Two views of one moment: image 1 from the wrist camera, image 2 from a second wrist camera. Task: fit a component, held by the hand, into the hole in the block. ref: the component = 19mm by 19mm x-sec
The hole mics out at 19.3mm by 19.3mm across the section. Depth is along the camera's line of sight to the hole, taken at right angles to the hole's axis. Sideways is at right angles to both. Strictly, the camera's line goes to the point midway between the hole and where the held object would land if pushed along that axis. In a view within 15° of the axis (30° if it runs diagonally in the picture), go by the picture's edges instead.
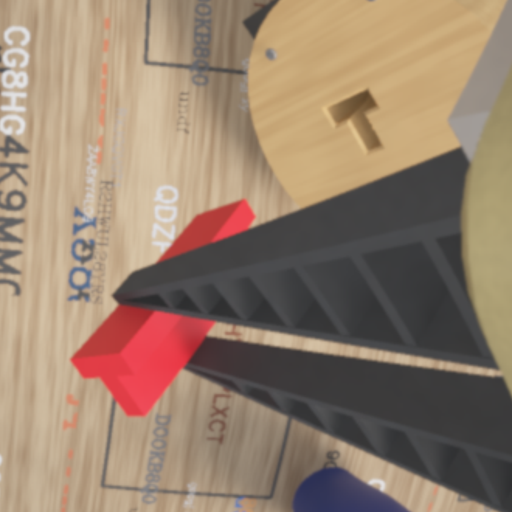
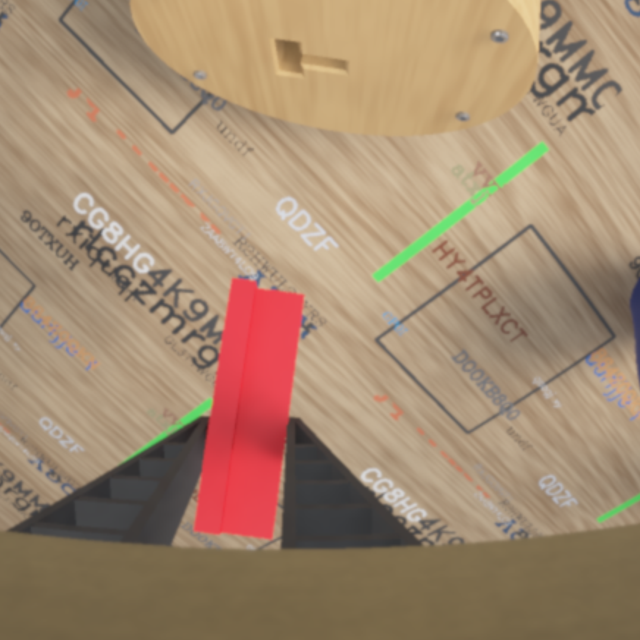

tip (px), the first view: (236, 233)
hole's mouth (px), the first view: (359, 124)
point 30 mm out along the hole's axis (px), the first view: (320, 167)
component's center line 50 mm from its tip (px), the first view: (147, 348)
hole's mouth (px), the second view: (310, 62)
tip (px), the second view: (268, 292)
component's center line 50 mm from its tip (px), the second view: (242, 480)
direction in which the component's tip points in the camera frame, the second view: [0.13, -0.94, 0.31]
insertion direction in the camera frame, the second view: [0.19, -0.97, 0.16]
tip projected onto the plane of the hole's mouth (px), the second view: (312, 82)
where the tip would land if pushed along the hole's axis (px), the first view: (334, 135)

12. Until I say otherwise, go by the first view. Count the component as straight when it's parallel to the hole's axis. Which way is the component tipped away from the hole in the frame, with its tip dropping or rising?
rising

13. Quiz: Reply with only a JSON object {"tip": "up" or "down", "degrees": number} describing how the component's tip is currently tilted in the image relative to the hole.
{"tip": "up", "degrees": 6}

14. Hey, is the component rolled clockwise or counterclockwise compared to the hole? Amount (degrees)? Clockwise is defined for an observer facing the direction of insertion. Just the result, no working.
clockwise, 4°

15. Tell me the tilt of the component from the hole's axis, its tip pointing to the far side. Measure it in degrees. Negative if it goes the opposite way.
6

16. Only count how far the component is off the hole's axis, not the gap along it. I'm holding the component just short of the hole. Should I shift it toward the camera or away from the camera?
I should shift it toward the camera.
